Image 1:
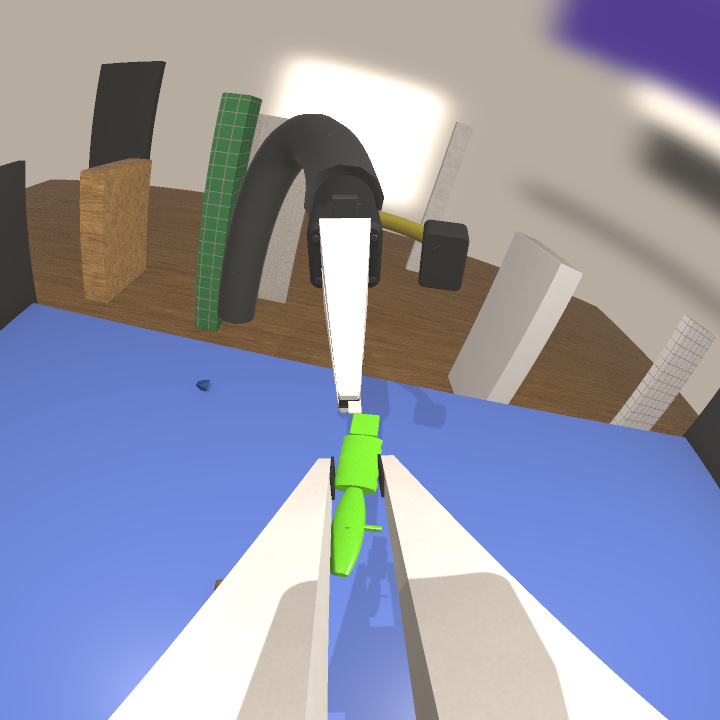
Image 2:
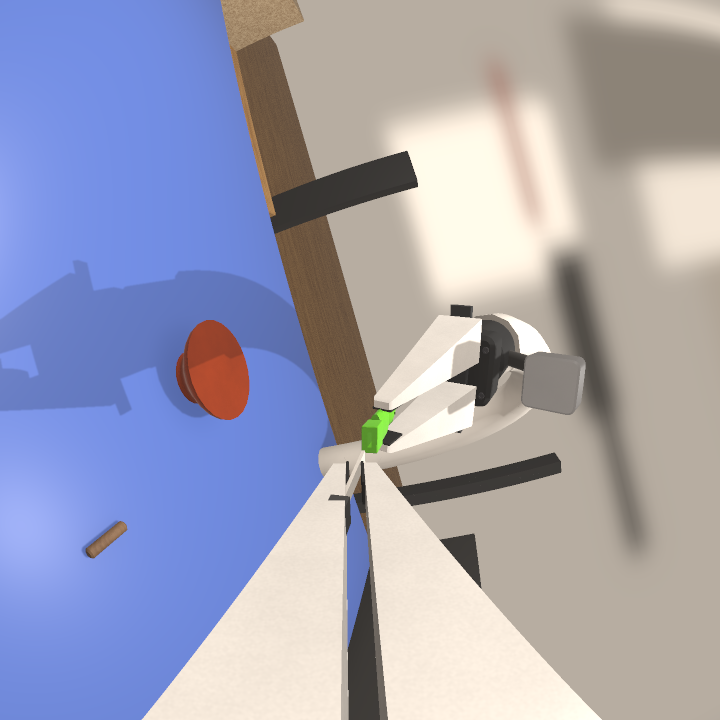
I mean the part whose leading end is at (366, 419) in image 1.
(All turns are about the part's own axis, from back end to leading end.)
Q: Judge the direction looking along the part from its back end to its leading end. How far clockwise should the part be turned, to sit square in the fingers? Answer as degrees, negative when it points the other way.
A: -3
